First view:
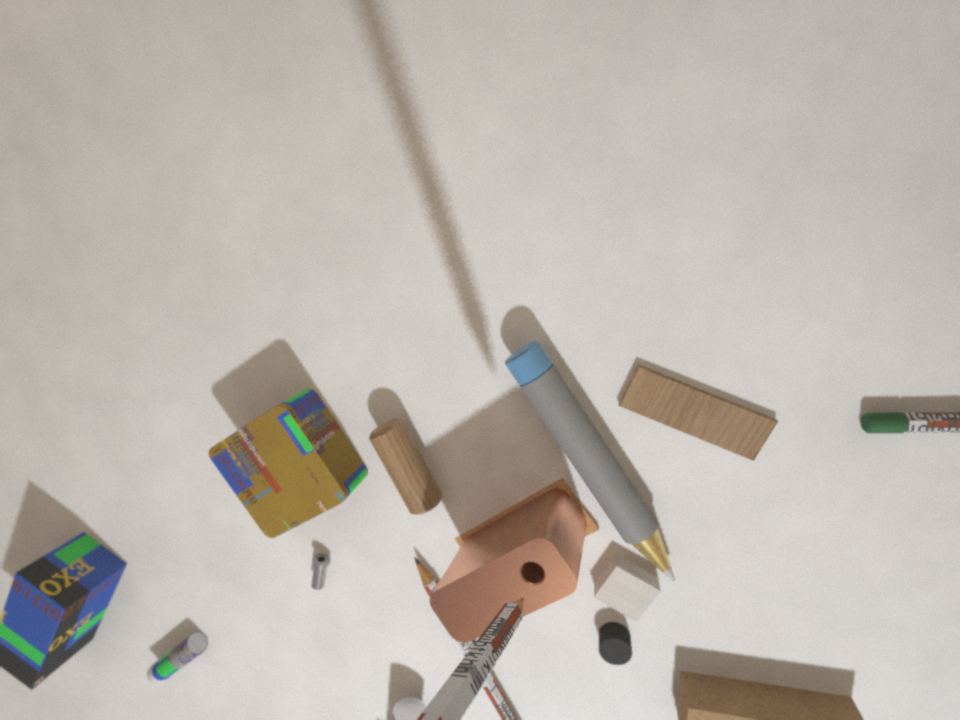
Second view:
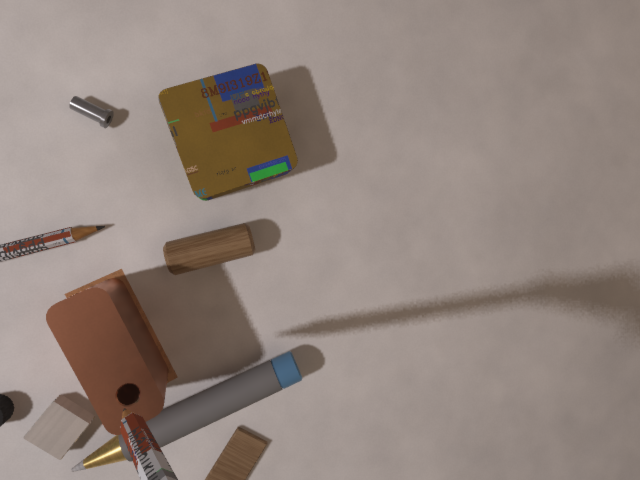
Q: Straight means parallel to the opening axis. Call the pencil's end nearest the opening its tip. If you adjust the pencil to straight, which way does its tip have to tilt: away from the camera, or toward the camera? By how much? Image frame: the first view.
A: Toward the camera, 15 degrees
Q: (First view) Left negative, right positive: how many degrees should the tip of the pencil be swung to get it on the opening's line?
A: -6°
